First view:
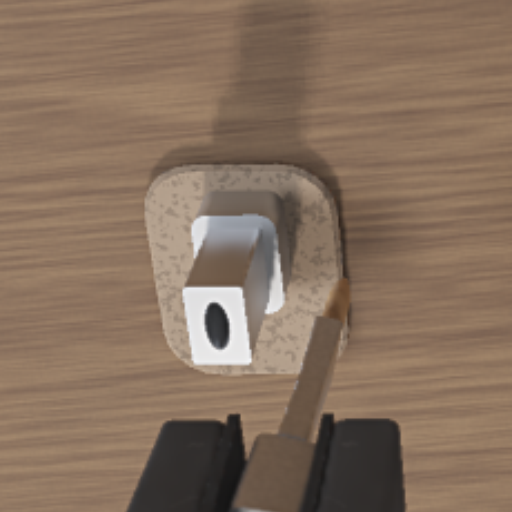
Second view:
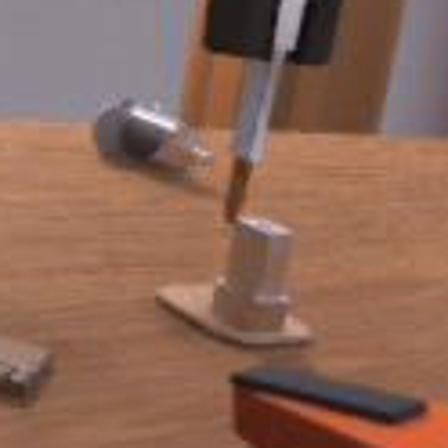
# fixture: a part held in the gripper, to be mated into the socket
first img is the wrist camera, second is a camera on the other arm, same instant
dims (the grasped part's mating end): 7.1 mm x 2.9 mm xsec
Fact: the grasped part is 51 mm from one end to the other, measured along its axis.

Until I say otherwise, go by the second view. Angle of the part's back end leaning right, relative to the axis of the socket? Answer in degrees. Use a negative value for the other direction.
2

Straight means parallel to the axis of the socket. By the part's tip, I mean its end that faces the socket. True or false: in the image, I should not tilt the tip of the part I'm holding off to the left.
True

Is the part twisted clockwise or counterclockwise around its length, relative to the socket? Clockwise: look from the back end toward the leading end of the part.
clockwise

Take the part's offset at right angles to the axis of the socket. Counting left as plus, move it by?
-7.6 mm

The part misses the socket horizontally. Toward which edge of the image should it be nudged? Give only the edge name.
right

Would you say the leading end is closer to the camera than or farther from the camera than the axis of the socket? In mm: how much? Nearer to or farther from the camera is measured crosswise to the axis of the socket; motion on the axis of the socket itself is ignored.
closer, 17.4 mm

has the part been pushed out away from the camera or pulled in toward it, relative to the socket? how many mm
pulled in toward the camera, 17.4 mm

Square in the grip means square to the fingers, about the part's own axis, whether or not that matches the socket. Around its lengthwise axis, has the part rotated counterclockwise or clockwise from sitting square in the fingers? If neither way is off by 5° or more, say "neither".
clockwise

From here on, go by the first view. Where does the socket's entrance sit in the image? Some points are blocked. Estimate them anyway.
(217, 326)

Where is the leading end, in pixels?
(342, 288)

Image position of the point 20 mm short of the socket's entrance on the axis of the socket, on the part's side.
(186, 416)

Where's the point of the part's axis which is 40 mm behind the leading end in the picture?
(282, 480)

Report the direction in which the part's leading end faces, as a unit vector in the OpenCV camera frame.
[0.05, -0.49, 0.87]

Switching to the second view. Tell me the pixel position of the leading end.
(229, 222)

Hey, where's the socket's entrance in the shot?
(264, 225)

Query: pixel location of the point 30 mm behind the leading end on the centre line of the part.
(260, 86)

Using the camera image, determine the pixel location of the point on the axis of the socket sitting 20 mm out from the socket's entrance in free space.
(279, 141)

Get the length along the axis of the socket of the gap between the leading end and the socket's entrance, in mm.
2.9 mm

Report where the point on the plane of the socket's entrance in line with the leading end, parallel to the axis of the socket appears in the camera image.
(226, 235)

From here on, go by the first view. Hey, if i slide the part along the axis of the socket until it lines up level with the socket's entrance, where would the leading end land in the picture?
(345, 277)

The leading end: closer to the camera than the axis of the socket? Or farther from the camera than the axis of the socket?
closer

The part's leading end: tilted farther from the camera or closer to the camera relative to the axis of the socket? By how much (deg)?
0°
